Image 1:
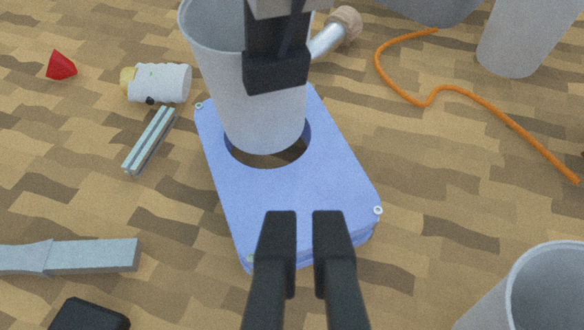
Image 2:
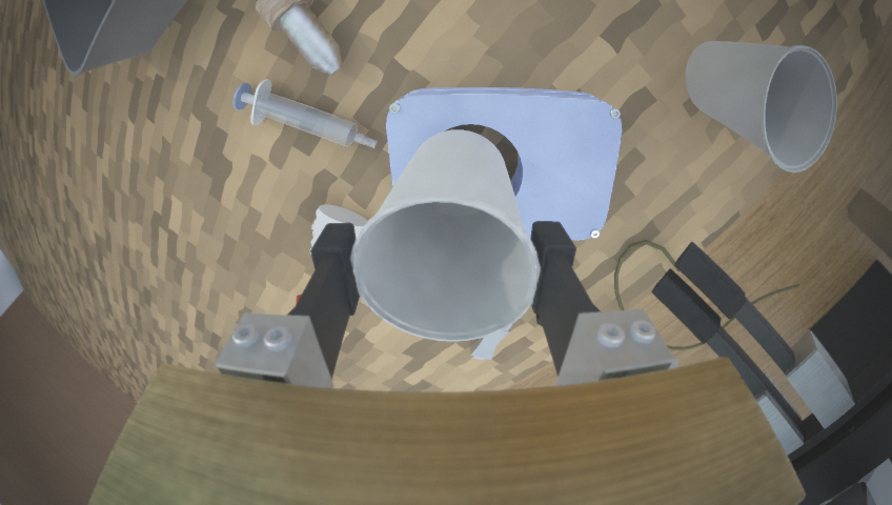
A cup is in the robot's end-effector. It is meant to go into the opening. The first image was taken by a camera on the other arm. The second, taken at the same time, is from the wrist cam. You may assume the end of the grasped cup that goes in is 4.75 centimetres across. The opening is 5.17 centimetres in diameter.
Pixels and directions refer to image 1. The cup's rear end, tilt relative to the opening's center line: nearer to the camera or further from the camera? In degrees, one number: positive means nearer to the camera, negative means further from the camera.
0.9
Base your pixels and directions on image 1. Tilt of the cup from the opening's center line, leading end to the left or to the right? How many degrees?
right, 2.8 degrees
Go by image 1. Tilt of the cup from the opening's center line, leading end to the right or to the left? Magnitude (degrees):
right, 2.8 degrees
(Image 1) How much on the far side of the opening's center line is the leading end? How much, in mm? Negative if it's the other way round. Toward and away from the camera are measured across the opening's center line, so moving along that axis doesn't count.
6.3
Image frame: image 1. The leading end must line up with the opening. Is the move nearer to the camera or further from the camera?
nearer
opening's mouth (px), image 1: [267, 133]
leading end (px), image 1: [264, 121]
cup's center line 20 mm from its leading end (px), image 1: [260, 98]
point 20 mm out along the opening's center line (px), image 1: [265, 110]
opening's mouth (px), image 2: [471, 174]
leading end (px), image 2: [458, 175]
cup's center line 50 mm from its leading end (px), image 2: [450, 233]
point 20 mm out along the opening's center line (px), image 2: [470, 191]
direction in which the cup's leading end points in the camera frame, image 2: [0.08, -0.61, 0.79]
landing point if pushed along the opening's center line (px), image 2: [458, 173]
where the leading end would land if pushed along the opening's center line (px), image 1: [264, 125]
